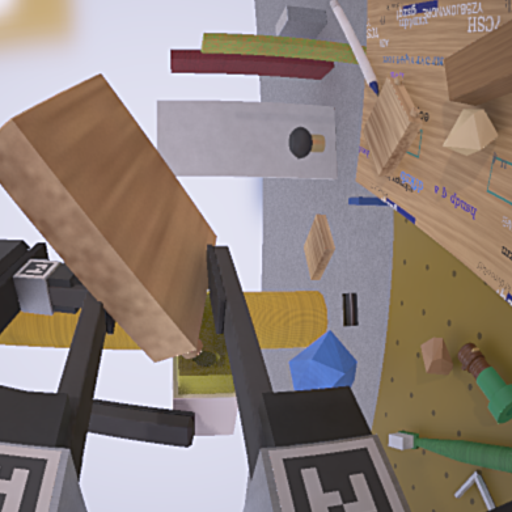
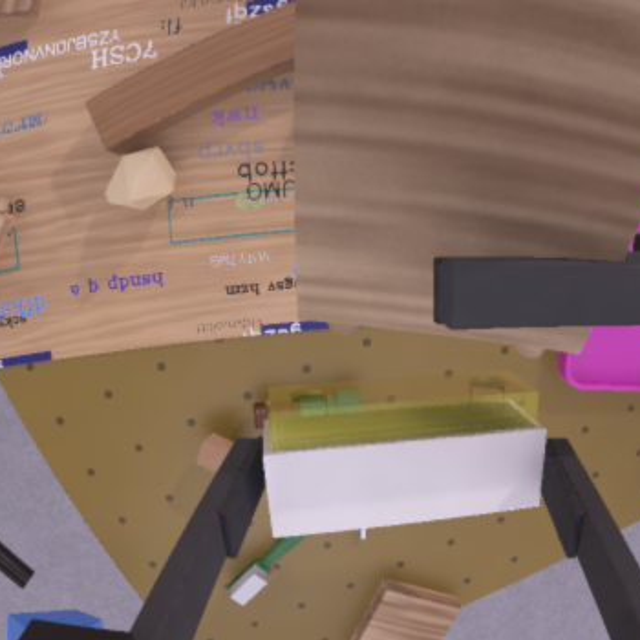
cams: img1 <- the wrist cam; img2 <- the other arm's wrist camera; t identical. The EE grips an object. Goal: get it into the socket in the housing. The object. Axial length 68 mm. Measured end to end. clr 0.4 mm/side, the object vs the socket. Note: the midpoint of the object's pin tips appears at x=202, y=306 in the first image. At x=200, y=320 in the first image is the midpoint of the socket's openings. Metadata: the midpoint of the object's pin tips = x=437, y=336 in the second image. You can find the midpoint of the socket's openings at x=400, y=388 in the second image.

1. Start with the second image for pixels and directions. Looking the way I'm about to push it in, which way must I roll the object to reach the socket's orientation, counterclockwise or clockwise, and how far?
Counterclockwise, 13.7°.

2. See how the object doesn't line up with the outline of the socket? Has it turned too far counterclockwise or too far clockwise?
clockwise

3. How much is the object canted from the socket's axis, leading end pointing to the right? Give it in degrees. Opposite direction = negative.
-7.4

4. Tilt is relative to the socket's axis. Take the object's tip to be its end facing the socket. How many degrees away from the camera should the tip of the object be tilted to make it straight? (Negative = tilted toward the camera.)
-33.4°

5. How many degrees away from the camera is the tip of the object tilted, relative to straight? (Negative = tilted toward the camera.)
33.4°

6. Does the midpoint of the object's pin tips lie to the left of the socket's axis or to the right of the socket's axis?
right

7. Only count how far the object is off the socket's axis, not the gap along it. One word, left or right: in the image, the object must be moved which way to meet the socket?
left

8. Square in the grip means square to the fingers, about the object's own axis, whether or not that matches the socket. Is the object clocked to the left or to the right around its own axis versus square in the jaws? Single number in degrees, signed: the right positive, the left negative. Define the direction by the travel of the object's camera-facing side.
-13.8

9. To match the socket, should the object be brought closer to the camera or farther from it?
Closer

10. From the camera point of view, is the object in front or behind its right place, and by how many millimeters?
Behind, 1.3 mm
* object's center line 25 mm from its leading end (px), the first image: x=151, y=240
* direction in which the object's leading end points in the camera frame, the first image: [0.57, 0.75, 0.34]
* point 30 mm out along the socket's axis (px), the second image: x=399, y=227
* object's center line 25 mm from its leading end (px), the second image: x=461, y=226
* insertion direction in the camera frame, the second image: [0.01, 0.93, 0.38]
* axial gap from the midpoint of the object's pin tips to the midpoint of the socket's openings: 9.7 mm
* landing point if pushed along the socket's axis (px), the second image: x=436, y=386
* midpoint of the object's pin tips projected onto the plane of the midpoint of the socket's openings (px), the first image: x=201, y=334

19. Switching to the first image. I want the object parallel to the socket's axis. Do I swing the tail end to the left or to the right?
right

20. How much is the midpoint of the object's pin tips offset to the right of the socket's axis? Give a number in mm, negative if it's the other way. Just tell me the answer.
0.4
